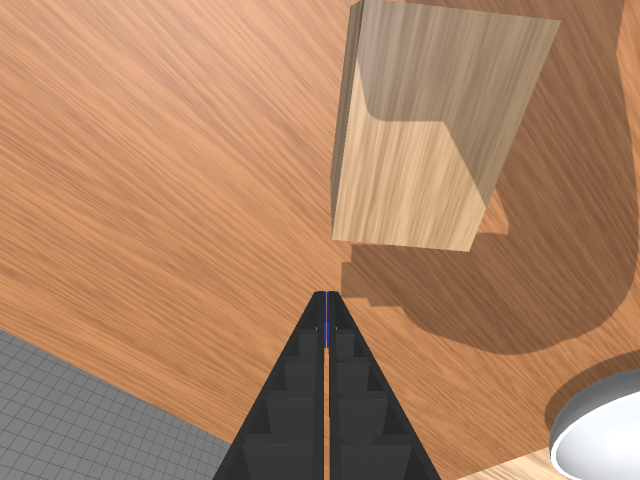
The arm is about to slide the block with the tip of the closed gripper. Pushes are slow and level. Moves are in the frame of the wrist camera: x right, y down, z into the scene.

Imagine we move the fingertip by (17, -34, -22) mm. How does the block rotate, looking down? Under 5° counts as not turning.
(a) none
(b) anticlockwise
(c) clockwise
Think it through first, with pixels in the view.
The push goes from (326, 303) to (379, 209).
In the view, it goes mostly up.
The center of mass is at (407, 124). Projected to the push's height, it's at (418, 138).
The push's line passes through the center of mass.
Pushing up, through the center of mass, slides it with almost no turn.
Answer: a
